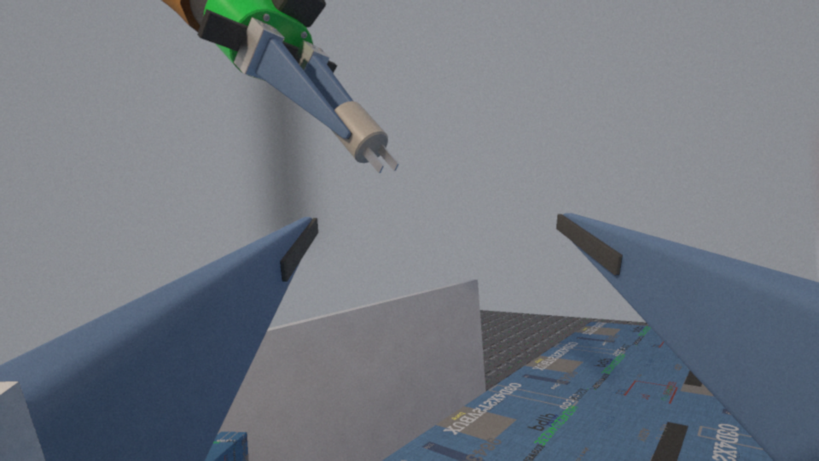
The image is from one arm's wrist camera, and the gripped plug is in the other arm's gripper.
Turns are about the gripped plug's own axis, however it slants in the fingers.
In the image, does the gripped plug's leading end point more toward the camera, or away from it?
Toward
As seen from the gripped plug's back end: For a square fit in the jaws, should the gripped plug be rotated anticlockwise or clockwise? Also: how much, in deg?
Anticlockwise, 15 deg
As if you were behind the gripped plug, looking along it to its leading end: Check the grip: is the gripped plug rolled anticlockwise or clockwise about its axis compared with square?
Clockwise
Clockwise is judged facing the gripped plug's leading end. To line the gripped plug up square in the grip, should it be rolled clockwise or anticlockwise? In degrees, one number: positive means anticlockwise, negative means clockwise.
-15
